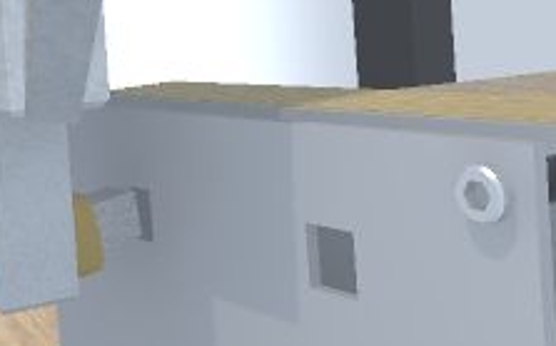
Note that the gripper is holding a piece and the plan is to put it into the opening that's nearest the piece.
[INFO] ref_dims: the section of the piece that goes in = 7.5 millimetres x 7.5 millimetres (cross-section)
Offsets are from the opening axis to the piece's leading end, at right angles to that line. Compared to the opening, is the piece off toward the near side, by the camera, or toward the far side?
Toward the far side, 1.7 mm.
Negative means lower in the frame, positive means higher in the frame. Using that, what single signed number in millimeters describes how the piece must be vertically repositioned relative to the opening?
-0.8 mm
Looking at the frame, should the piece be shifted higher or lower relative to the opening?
Lower
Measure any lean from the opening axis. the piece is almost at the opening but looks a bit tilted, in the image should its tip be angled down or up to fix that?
its tip should be angled down.
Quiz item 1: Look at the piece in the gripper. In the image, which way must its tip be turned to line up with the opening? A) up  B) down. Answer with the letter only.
B
